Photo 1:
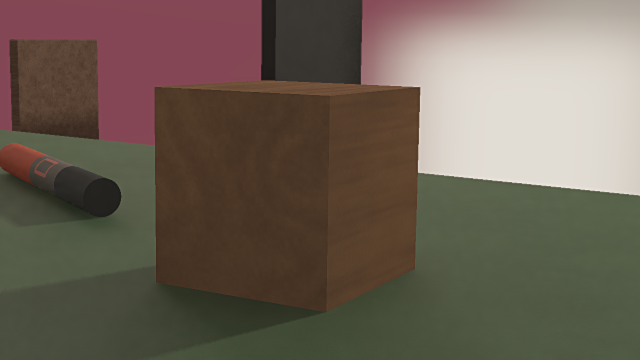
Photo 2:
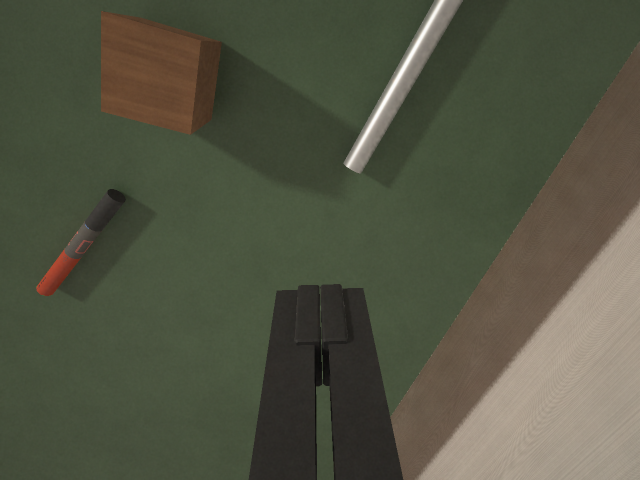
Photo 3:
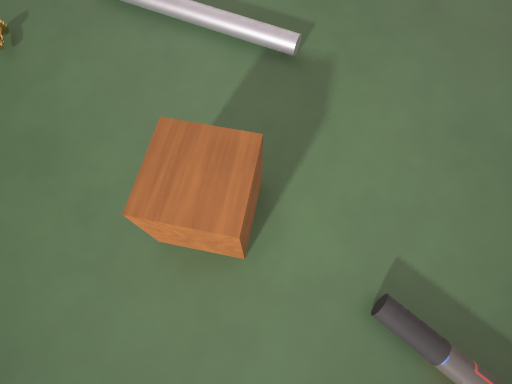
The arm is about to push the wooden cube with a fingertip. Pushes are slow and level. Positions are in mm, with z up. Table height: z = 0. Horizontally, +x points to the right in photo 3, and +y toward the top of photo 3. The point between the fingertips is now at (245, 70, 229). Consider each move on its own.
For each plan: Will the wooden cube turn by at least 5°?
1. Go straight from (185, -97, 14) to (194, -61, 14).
No
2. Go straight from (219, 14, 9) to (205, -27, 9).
No
